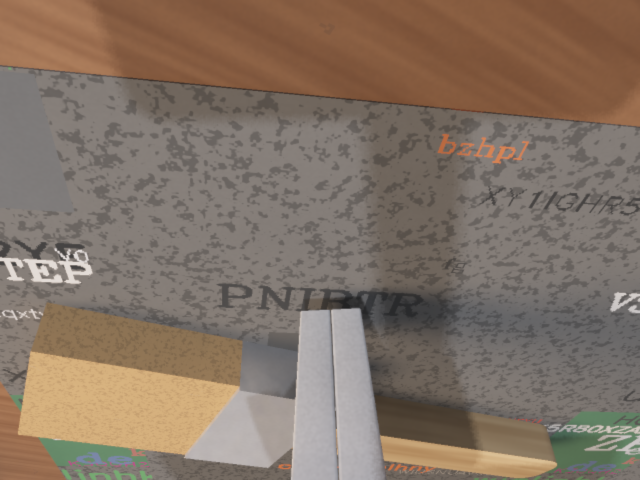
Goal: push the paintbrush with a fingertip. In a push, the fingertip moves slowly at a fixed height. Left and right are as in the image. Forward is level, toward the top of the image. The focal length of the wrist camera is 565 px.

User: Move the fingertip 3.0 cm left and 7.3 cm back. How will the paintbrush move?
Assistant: It slides, and turns counterclockwise by about 35° (seen from above).

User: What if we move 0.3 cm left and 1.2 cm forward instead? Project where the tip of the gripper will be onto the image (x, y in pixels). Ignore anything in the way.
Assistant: (319, 298)
